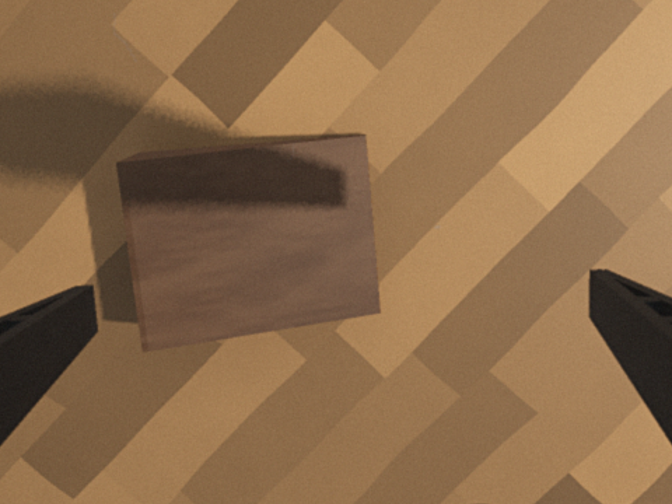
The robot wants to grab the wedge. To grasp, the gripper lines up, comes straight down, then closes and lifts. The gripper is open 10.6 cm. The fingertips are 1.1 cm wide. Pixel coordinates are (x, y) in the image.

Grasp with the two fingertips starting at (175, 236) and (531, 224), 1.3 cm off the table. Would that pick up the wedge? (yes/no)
no
